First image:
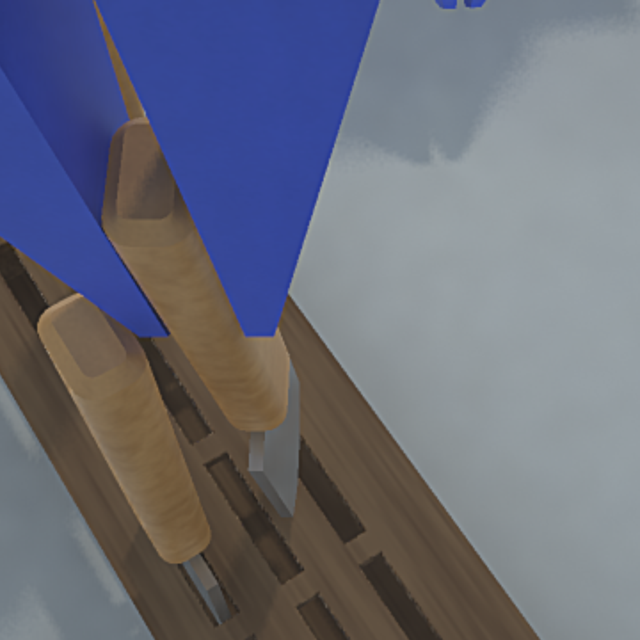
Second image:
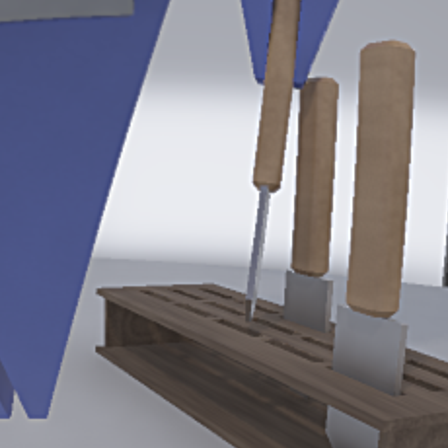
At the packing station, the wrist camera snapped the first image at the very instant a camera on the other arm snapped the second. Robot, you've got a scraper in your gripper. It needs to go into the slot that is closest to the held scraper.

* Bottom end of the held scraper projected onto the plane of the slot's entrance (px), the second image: [247, 329]
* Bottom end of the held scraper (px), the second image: [248, 321]
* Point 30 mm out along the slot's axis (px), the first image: [309, 417]
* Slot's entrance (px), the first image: [314, 478]
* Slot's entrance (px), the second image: [237, 327]
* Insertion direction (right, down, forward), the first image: [-0.07, 0.46, 0.88]
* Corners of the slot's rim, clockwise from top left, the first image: [265, 428], [287, 416], [365, 530], [344, 544]
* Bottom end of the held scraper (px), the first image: [295, 458]

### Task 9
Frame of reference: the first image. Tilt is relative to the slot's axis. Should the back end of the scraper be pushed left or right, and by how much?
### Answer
Right, 5°
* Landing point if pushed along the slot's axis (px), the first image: [296, 464]
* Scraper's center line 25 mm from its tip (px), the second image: [258, 249]
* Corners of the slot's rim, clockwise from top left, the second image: [211, 319], [223, 319], [266, 335], [253, 336]

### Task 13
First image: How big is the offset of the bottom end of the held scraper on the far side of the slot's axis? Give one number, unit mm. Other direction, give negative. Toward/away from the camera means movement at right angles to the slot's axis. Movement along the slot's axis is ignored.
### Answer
4

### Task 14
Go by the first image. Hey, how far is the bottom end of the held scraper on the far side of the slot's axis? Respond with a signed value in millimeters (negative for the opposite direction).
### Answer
4

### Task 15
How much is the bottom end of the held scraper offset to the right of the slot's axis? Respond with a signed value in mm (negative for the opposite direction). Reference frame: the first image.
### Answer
-3

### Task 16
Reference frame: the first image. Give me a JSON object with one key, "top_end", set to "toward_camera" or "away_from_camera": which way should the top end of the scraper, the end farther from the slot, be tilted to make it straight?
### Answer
{"top_end": "away_from_camera"}
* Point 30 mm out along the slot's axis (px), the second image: [241, 240]
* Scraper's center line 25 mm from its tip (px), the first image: [278, 424]

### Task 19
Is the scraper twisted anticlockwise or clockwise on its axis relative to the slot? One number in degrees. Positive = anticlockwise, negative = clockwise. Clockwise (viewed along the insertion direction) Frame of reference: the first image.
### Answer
-35

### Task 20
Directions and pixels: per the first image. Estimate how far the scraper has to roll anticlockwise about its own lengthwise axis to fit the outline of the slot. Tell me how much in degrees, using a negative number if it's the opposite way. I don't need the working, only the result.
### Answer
35
